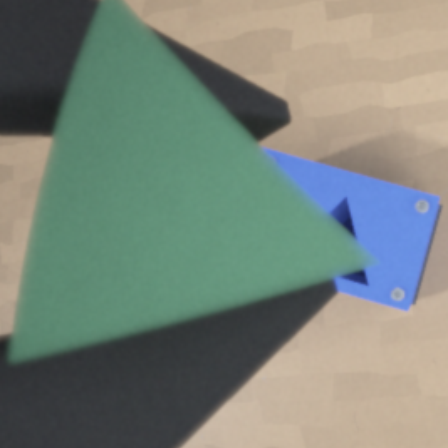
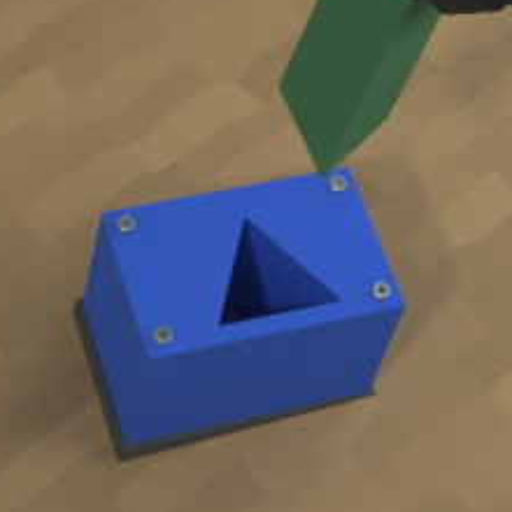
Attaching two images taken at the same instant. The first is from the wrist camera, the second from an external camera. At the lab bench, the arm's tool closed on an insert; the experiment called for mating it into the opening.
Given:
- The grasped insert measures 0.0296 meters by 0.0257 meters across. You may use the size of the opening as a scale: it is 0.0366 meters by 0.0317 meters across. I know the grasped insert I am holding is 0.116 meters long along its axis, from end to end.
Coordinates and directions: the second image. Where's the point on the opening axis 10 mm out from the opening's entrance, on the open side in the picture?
[274, 261]
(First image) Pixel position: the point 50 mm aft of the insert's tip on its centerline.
[280, 231]
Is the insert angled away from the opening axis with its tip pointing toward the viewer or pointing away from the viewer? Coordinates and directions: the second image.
toward
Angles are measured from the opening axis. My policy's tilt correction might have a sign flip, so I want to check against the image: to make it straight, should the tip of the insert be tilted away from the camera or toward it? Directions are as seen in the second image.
The tip should be tilted away from the camera.
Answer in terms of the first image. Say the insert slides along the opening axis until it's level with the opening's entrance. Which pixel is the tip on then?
[346, 243]
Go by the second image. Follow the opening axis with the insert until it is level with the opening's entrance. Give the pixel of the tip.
[282, 266]
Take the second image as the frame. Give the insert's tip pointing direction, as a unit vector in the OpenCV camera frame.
[-0.24, 0.69, 0.68]
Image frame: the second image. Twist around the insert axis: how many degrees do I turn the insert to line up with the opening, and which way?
33°, clockwise
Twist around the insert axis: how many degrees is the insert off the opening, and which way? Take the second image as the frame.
33°, counterclockwise
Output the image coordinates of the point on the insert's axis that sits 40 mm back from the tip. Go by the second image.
[378, 28]
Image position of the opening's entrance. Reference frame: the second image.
[268, 280]
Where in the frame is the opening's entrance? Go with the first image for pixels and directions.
[331, 247]
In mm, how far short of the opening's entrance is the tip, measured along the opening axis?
68.2 mm
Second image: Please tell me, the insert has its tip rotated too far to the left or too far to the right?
Too far to the left.
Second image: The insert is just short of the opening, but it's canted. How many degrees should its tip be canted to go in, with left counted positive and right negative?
-5°
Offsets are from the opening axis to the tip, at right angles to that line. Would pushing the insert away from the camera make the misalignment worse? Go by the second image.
Yes
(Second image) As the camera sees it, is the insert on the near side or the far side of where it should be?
the far side
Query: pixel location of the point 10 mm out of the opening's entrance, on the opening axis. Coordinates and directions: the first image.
[326, 247]
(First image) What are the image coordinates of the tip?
[307, 237]
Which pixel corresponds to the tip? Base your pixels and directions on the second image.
[329, 127]
